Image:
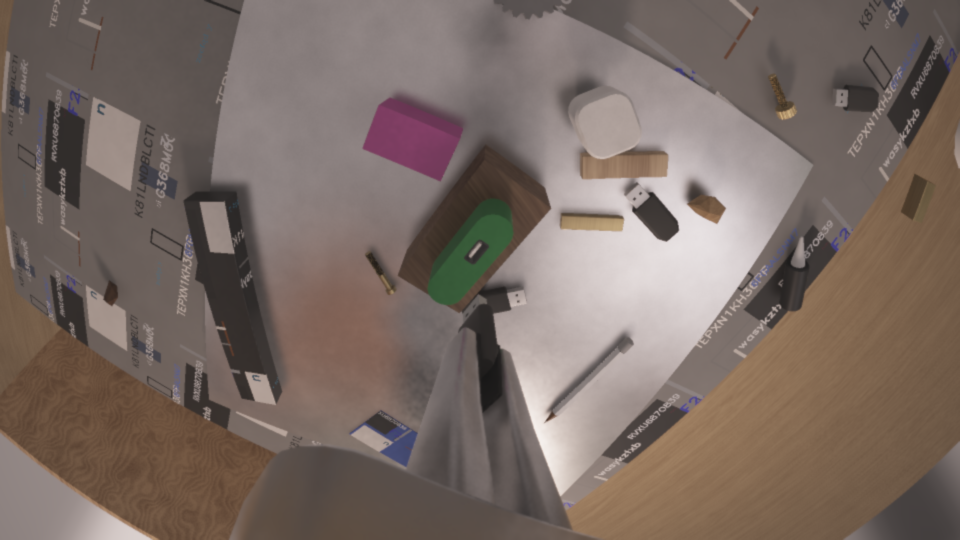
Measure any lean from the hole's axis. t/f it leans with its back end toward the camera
true
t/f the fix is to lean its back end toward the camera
false
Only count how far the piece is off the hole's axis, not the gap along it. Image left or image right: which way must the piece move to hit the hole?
Image left
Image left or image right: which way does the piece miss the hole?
Image right
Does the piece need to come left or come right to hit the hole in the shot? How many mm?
Left, 1 mm
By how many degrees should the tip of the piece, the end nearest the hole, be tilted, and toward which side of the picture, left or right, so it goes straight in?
3.8° to the right
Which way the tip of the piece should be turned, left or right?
It should be turned to the right.
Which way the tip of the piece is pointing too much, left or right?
It points too much to the left.
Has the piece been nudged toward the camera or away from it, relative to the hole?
Away from it
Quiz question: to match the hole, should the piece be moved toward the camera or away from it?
Toward it
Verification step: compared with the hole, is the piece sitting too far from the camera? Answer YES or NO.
YES
